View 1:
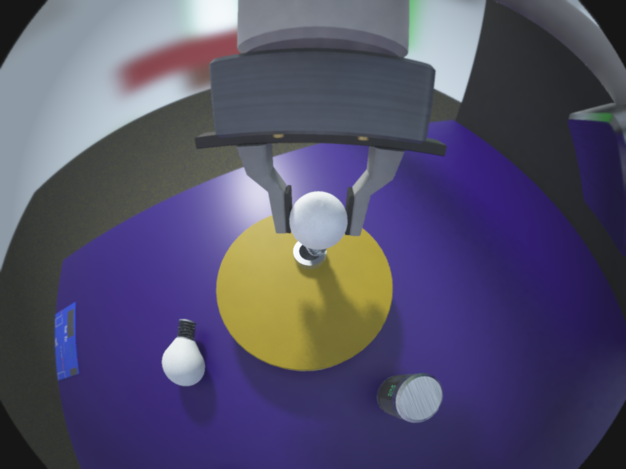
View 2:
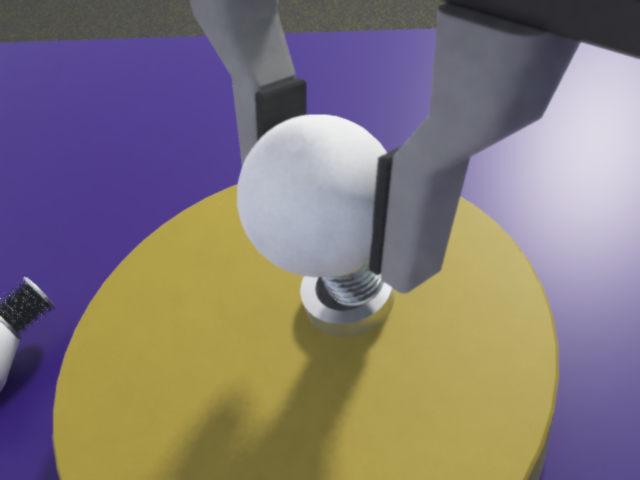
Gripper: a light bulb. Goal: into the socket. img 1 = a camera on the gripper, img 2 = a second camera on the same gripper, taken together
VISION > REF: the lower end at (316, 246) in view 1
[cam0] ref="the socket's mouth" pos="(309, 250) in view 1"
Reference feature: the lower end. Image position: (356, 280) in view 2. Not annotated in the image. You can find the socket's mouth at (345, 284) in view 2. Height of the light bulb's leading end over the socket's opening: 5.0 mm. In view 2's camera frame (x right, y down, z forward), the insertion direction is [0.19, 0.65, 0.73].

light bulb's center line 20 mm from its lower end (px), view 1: (317, 231)
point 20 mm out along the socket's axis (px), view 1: (309, 233)
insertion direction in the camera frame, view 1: [0.00, 0.59, 0.80]
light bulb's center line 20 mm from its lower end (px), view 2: (334, 232)
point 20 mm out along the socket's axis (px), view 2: (330, 229)
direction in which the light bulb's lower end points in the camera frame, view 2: [0.27, 0.55, 0.79]
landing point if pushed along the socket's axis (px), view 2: (359, 293)
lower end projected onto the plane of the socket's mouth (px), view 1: (316, 250)
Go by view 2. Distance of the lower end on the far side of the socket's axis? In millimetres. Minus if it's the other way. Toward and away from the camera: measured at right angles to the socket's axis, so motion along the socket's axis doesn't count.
-4
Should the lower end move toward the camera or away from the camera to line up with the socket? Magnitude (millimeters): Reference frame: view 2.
4 mm away
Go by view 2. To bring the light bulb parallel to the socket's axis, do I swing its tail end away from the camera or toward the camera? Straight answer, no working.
away
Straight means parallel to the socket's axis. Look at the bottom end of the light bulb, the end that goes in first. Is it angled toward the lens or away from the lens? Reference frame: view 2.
away
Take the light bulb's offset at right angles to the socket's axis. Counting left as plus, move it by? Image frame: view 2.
3 mm
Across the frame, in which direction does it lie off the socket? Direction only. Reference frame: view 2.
right
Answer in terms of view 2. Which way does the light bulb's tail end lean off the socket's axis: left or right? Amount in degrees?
6° left
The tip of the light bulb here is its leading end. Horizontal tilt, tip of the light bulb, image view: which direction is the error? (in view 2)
Right
